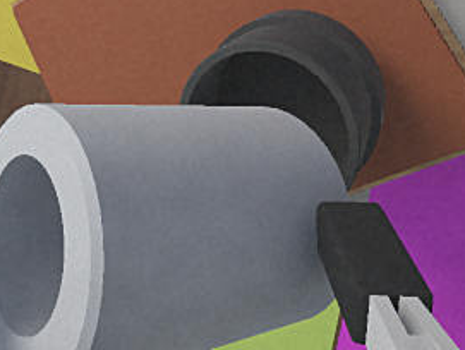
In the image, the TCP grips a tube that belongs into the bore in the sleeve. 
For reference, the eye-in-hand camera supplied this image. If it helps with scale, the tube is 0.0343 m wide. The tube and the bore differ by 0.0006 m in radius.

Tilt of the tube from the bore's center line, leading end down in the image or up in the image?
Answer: down
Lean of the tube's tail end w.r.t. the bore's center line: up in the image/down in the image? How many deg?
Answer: up, 11°
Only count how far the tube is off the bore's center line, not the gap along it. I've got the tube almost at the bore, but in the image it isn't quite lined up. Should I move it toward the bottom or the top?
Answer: top
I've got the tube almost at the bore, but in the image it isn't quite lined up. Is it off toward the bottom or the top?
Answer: bottom
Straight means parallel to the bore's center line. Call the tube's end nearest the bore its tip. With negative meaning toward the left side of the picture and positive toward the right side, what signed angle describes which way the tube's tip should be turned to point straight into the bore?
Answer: -27°
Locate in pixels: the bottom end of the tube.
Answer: (267, 208)
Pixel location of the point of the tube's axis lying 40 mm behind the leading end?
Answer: (73, 234)
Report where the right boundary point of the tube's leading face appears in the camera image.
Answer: (353, 239)
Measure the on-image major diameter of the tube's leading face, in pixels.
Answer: 218 px
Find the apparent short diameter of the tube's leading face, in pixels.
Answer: 148 px
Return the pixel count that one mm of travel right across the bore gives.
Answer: 4.6
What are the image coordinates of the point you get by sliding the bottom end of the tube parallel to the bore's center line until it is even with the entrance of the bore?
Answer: (295, 160)
